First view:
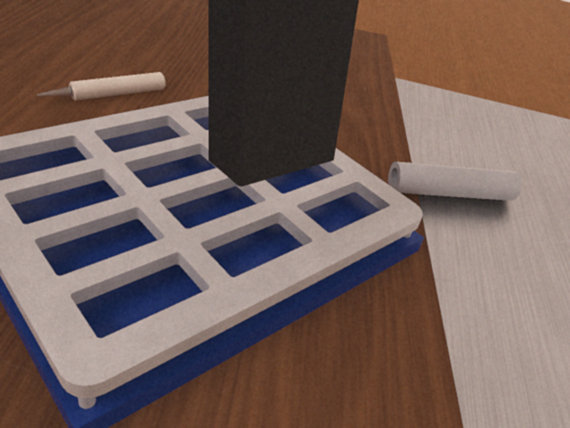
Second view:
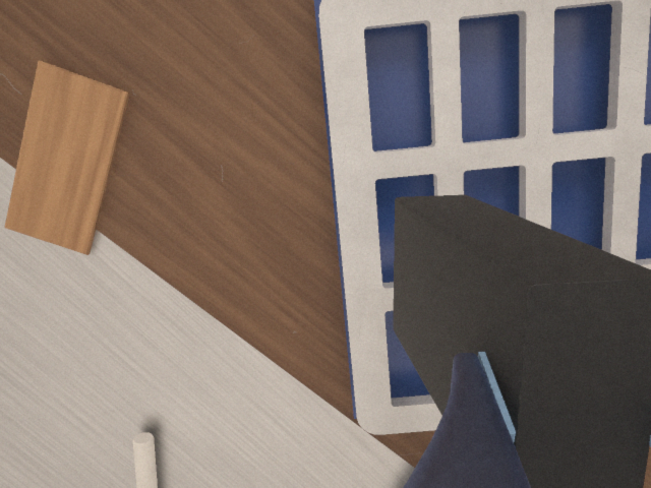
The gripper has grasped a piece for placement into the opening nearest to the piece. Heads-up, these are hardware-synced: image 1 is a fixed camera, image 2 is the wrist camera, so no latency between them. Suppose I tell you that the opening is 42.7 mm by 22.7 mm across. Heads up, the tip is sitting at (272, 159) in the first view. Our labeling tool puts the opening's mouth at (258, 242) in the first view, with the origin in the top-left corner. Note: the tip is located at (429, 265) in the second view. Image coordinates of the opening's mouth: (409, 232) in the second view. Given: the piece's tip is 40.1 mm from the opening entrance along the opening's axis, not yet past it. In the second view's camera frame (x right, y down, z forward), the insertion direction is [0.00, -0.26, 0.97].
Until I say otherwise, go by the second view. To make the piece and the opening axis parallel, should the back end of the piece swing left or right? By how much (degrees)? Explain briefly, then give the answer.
Tip at (429, 265)
50 mm back along its center line: (503, 334)
If it were straight, that would be at (477, 339)
The difference has a component of 26.2 px right
At about 4.89 px/mm, that's 26.2 / 4.89 = 5.4 mm
Its back end leans asin(5.4 / 50) = 6° that way, so its tip points left
Answer: left, 6°
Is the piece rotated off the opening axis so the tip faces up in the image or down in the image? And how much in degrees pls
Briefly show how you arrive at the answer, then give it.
Tip at (429, 265)
50 mm back along its center line: (503, 334)
If it were straight, that would be at (477, 339)
The difference has a component of 4.2 px up in the image
At about 4.51 px/mm, that's 4.2 / 4.51 = 0.9 mm
Its back end leans asin(0.9 / 50) = 1° that way, so its tip points down in the image
Answer: down, 1°
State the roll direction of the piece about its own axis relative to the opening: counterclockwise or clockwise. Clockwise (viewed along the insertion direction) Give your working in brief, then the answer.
Across its tip, its midline runs from (427, 329) to (431, 195)
Matched to the opening, that would run from (432, 329) to (426, 196)
So it's rolled about 5° clockwise
Answer: clockwise
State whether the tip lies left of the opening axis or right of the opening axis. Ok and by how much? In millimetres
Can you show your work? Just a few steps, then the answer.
Tip at (429, 265), opening at (409, 232)
Gap along the axis ≈ 40.1 mm
Pushed straight in, it lands at (408, 232)
Its miss has a component of 0.1 px left
Scale that way ≈ 2.66 px/mm
Offset = 0.1 / 2.66 = 0.0 mm
Answer: 0.0 mm
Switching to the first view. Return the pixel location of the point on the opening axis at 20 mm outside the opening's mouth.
(264, 203)
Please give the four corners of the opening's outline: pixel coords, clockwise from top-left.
(199, 243), (279, 211), (313, 240), (232, 278)
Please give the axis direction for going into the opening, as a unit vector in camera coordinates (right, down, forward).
[-0.16, 0.77, 0.62]
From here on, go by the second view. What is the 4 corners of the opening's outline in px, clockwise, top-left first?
(374, 179), (436, 173), (441, 283), (382, 288)
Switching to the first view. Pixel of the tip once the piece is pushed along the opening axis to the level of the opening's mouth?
(258, 242)
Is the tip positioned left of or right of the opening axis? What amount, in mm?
0.0 mm
